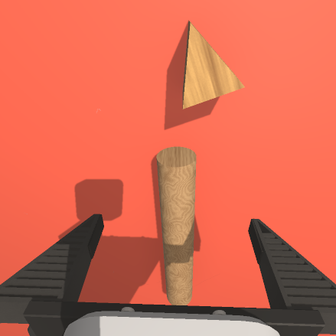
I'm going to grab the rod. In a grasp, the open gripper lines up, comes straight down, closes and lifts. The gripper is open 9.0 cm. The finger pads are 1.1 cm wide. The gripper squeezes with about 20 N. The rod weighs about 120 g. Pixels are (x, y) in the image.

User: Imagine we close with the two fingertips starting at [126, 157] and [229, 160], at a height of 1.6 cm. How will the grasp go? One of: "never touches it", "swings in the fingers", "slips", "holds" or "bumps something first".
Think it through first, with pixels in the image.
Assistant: Way in: clear.
The fingers overlap it by 1.9 cm from their tips.
Width at the pads: 3.4 cm
Once gripped, the pads press on it head-on.
Weight: about 120 g
Center of mass: [178, 240], 10.5 cm horizontally from the middle of where it's gripped
The pads can hold that.
Answer: holds
